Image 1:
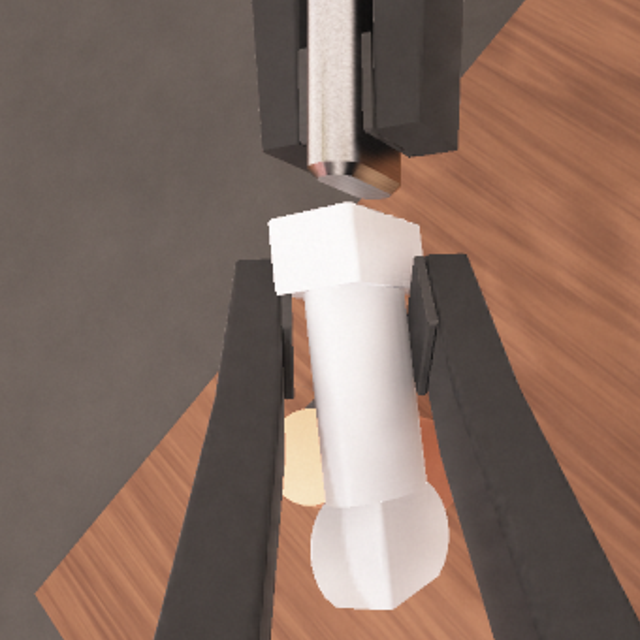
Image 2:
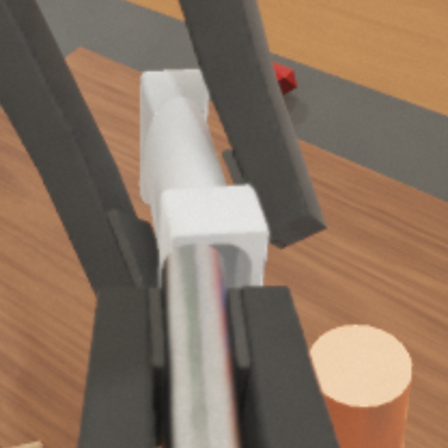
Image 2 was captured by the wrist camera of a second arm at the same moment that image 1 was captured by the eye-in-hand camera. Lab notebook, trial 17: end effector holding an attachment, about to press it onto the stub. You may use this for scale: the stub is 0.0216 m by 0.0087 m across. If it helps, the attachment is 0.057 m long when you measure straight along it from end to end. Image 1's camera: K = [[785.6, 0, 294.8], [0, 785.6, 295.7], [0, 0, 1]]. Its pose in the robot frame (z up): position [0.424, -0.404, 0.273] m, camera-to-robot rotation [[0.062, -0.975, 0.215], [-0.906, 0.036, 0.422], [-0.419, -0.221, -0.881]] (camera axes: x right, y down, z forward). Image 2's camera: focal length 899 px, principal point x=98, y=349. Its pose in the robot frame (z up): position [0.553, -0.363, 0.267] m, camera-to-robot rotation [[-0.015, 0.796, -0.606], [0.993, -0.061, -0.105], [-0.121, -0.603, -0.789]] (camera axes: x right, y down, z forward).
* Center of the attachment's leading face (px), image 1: x=348, y=222
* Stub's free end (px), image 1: x=355, y=187
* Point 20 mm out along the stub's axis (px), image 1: x=356, y=318
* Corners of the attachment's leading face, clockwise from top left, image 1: x=265, y=220, x=350, y=200, x=420, y=224, x=346, y=239
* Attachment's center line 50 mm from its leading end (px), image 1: x=383, y=539
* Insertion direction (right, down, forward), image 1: [0.00, -1.00, 0.09]
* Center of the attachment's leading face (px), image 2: x=214, y=304
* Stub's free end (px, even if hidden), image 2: x=190, y=295
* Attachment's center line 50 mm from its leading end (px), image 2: x=172, y=139
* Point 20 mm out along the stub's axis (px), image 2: x=185, y=213
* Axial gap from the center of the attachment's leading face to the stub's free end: 4.1 mm
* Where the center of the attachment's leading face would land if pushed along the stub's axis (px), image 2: x=215, y=323
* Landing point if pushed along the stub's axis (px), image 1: x=348, y=197

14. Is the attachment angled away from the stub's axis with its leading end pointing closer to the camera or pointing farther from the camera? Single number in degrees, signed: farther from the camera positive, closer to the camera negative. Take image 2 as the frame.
-1

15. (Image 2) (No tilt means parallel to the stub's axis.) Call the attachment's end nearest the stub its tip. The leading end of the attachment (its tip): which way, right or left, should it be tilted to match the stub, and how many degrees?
Left, 6°

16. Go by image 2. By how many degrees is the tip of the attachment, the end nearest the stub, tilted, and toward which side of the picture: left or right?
6° to the right

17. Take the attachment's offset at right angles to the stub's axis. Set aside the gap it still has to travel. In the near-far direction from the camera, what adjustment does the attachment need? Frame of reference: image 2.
Move it nearer the camera.

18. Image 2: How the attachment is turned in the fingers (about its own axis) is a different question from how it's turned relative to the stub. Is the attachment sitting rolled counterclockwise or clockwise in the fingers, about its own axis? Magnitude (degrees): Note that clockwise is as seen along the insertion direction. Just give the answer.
Counterclockwise, 31°

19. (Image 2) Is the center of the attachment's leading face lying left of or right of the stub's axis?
Right

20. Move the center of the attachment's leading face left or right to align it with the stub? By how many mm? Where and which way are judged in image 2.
Left, 3.5 mm
